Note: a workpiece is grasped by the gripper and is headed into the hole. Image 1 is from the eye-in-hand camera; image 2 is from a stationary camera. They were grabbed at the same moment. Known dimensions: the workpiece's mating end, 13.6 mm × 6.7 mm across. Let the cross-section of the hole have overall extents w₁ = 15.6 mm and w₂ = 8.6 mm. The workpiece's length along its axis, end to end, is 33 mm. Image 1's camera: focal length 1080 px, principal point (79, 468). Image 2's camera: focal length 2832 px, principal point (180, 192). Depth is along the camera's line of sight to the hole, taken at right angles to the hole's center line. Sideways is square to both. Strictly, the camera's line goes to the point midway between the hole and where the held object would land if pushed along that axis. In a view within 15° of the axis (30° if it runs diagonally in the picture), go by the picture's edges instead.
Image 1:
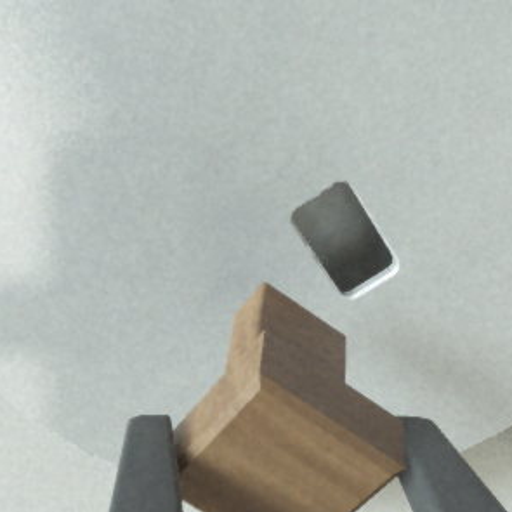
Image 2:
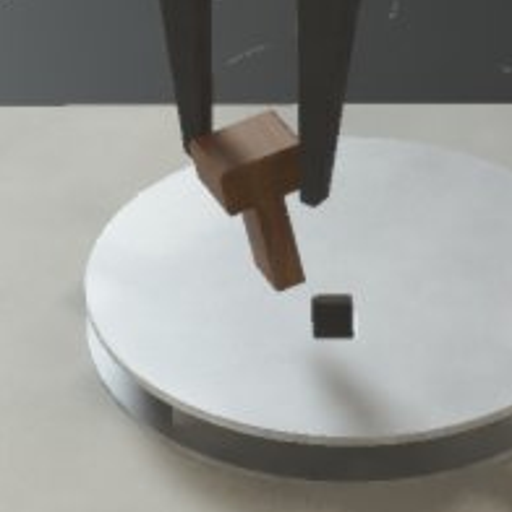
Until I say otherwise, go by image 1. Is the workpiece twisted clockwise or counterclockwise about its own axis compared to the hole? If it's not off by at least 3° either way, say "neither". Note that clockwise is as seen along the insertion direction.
Counterclockwise

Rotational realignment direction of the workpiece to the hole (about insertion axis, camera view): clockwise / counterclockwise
clockwise

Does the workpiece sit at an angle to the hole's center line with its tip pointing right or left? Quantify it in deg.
Right, 12.3°

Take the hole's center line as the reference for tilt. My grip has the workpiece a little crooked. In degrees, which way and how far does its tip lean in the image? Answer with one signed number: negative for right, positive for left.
-12.3°

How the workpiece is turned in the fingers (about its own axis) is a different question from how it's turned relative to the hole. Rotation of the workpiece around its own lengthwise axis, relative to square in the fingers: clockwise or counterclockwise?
Clockwise

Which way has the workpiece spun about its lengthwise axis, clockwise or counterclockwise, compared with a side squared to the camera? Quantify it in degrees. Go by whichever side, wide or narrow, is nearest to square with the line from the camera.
Clockwise, 33.7°

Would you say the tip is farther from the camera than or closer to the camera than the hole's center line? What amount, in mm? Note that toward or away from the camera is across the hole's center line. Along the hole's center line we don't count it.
Farther, 2 mm

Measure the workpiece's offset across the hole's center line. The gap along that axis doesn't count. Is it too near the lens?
No

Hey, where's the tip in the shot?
(290, 326)

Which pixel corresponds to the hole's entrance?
(345, 242)

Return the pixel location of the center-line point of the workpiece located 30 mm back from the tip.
(276, 467)

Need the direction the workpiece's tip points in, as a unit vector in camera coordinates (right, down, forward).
[0.20, -0.61, 0.76]

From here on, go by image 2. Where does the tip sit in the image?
(280, 272)

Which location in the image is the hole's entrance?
(333, 316)

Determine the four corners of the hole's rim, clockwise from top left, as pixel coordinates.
(312, 295), (353, 294), (354, 338), (313, 338)

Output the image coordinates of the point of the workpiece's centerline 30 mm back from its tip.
(248, 151)

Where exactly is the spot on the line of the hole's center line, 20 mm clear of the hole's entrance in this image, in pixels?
(334, 238)

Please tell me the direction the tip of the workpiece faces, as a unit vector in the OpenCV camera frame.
[0.23, 0.84, 0.50]

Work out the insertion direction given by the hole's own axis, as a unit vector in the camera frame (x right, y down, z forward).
[0.02, 0.83, 0.55]

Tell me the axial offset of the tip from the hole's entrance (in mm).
12 mm

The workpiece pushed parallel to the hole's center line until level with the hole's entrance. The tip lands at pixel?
(280, 318)

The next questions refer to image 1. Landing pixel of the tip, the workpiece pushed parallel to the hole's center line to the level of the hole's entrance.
(276, 289)

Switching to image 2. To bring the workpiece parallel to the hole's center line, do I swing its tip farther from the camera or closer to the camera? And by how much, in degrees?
Farther, 2.4°

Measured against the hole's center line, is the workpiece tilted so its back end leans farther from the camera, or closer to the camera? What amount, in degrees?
Farther, 2.4°
